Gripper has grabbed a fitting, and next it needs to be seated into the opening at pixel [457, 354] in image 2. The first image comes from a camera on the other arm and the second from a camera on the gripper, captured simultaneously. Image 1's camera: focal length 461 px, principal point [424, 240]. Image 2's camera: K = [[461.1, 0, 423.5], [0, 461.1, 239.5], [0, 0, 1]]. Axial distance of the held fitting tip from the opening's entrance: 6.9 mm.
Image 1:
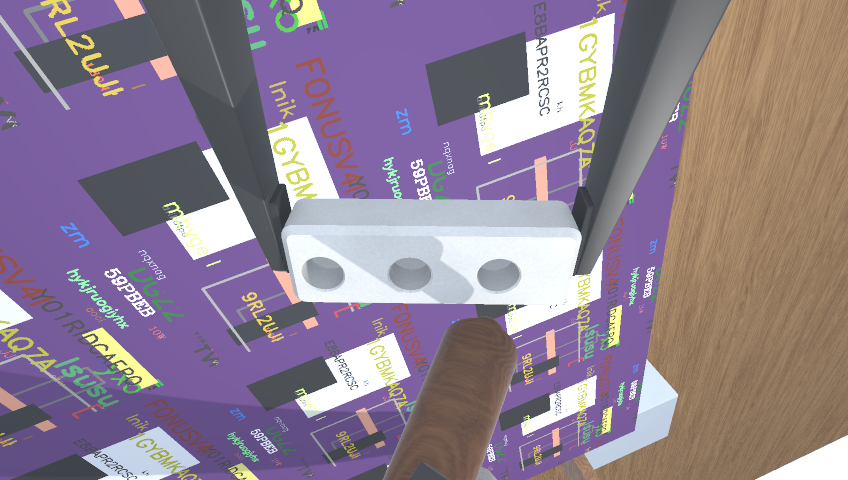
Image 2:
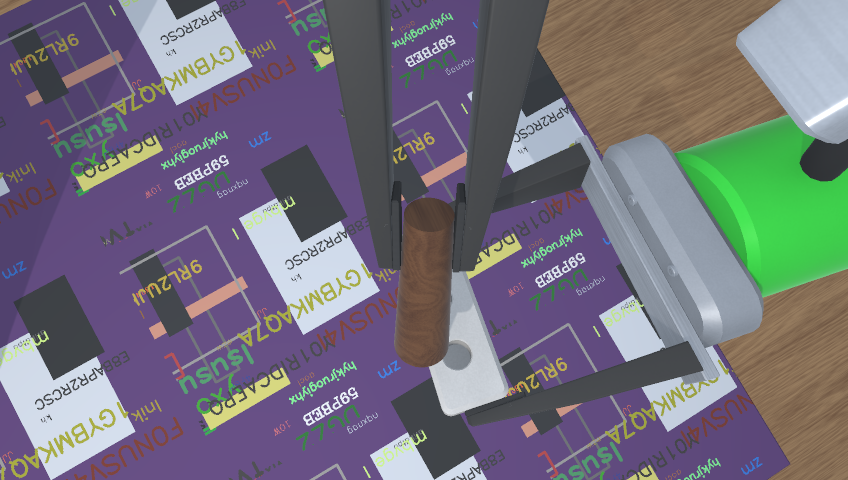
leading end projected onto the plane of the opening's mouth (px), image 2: [421, 358]
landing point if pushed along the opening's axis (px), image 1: [484, 313]
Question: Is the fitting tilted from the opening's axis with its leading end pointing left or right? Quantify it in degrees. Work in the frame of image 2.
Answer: left, 4°
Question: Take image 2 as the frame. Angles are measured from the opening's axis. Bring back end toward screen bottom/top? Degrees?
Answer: Toward screen bottom, 21°
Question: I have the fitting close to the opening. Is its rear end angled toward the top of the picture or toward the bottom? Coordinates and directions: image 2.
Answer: Top
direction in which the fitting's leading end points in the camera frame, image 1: [0.33, -0.40, 0.86]
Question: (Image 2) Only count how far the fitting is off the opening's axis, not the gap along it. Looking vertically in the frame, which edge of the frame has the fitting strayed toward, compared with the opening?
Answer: The bottom edge
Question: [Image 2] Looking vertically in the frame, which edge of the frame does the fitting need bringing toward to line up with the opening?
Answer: The top edge
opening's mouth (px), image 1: [498, 276]
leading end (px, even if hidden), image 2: [420, 356]
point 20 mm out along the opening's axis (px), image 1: [507, 328]
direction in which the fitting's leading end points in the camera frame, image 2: [-0.04, 0.69, 0.72]
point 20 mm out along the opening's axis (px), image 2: [458, 345]
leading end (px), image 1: [486, 330]
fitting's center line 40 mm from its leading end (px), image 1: [447, 434]
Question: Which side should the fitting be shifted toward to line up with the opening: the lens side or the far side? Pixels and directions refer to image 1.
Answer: the lens side
